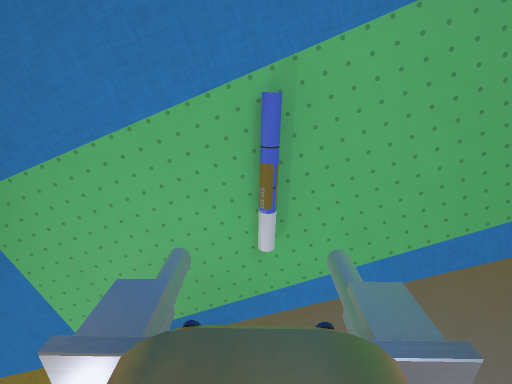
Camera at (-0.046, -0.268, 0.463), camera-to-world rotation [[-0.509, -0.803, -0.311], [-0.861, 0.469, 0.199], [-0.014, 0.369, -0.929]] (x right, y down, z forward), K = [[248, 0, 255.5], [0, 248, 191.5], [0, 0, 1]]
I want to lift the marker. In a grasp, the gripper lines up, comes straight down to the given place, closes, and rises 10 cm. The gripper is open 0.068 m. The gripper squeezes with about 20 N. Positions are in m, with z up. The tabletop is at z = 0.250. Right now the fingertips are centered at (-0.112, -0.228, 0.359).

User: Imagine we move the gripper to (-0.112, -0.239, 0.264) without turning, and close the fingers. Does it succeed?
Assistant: No

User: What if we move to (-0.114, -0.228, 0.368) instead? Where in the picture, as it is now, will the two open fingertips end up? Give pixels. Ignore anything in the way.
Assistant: (189, 272) and (333, 274)

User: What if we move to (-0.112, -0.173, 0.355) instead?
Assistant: (115, 293) and (235, 294)

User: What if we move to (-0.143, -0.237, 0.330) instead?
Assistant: (242, 258) and (348, 259)

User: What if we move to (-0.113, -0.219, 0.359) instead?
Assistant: (178, 265) and (310, 267)

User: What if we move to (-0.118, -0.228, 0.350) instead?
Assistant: (203, 254) and (327, 255)

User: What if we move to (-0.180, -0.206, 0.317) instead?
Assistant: (233, 298) and (322, 299)

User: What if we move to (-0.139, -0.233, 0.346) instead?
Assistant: (231, 273) and (347, 274)

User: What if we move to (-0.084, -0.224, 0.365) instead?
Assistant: (145, 224) and (295, 225)
